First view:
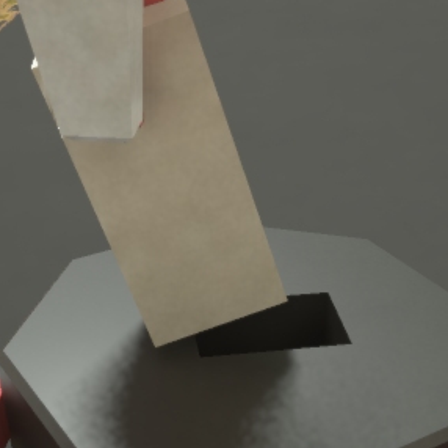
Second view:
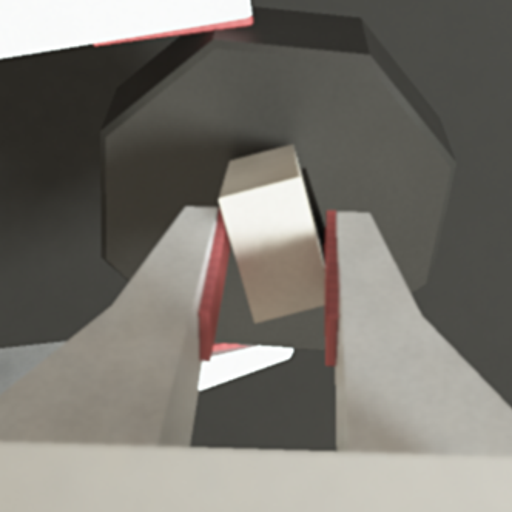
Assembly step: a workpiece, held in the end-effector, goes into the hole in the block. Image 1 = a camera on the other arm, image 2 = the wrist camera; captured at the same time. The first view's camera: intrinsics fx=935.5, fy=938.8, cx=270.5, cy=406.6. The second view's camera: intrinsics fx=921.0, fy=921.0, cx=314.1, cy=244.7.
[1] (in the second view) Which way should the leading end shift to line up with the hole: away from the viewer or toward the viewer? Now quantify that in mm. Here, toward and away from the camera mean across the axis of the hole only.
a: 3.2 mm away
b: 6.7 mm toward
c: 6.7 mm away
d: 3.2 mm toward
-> c
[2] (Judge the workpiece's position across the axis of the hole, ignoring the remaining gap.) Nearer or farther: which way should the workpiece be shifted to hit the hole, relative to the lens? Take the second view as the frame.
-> Farther
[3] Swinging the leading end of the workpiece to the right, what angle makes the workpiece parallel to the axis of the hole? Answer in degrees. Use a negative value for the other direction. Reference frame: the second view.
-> 1
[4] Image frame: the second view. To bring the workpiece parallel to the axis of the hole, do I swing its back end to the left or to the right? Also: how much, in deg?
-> left, 1°
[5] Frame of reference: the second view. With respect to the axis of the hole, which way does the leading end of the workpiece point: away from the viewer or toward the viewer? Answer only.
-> away
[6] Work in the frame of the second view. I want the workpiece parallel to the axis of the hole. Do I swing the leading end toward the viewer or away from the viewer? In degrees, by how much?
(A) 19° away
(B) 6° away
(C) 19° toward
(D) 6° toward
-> C
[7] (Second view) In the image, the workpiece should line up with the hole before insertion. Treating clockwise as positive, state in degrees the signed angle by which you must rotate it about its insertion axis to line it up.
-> -2°
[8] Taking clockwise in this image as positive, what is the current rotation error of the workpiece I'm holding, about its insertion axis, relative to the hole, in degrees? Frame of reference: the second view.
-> +2°
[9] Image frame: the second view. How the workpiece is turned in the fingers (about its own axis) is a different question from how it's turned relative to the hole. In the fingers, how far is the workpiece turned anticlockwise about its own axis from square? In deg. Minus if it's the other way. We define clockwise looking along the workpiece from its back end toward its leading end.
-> 16
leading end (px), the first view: (217, 304)
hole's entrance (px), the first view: (267, 323)
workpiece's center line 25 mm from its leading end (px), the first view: (149, 130)
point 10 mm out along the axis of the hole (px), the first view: (269, 258)
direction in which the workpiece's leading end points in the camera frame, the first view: [0.30, 0.78, 0.55]
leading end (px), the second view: (275, 202)
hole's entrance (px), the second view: (285, 225)
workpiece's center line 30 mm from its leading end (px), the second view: (276, 240)
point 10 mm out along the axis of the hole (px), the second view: (286, 254)
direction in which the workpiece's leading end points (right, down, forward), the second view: [-0.05, -0.23, 0.97]
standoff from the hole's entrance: 3.5 mm
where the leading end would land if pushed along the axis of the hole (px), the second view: (275, 193)
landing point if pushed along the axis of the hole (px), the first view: (217, 326)
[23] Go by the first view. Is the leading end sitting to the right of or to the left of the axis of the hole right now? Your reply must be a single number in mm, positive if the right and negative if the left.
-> -6.9
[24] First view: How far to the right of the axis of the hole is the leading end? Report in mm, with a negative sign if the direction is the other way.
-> -6.9
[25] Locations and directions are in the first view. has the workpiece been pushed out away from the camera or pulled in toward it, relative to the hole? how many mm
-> pulled in toward the camera, 1.0 mm
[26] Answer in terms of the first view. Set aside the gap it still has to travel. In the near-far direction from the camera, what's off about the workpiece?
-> It's too near the camera.
